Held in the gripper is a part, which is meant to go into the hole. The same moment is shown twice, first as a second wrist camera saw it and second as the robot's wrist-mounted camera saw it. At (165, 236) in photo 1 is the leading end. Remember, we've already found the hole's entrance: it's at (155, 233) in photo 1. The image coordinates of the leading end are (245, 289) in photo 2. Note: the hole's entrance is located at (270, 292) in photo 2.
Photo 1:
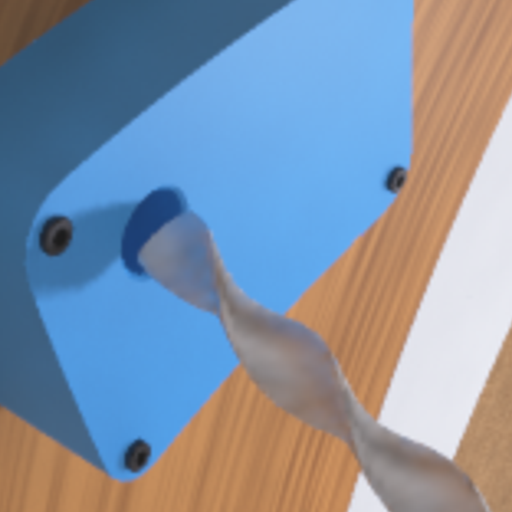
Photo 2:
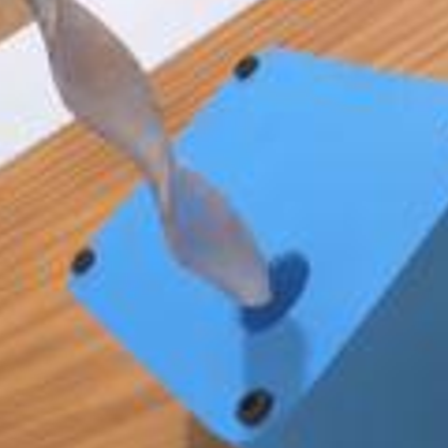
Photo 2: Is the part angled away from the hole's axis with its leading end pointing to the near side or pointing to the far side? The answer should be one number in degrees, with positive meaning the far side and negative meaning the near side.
9.7

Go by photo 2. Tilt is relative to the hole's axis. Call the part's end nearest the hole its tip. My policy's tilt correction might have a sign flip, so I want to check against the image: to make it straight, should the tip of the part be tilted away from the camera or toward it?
The tip should be tilted toward the camera.

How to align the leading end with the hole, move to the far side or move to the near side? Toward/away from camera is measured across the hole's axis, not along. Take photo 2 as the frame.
Far side

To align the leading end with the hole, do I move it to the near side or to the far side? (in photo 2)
Far side

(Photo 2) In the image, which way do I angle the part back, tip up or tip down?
Tip up

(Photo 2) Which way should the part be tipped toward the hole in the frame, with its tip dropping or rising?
rising
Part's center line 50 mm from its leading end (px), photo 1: (418, 484)
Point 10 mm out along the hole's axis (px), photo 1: (205, 258)
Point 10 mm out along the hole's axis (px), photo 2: (214, 248)
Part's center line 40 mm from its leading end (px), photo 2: (78, 49)
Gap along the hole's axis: 3.5 mm
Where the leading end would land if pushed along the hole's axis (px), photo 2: (264, 304)
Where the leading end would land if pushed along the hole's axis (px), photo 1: (148, 227)

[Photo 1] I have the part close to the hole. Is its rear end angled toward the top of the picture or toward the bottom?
Bottom

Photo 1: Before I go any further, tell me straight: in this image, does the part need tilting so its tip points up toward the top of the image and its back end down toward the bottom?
No

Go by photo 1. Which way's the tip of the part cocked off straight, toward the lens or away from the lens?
Toward

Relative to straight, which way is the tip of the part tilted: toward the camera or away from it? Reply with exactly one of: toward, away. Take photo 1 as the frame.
toward
